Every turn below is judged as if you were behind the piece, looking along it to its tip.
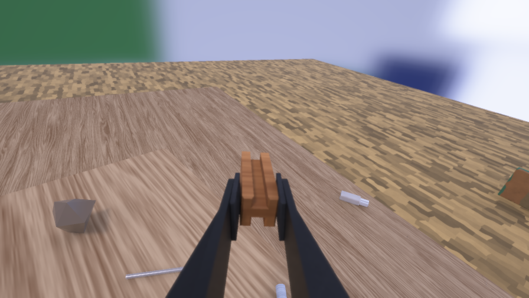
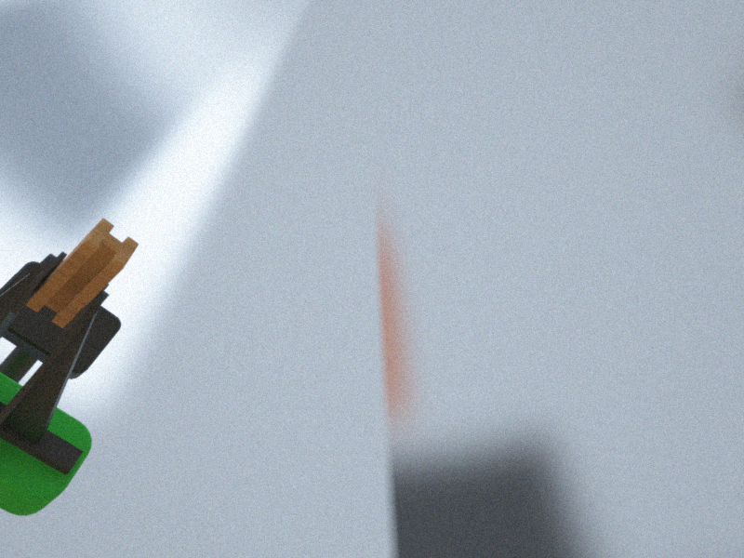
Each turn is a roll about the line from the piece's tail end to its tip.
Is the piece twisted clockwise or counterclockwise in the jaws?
clockwise
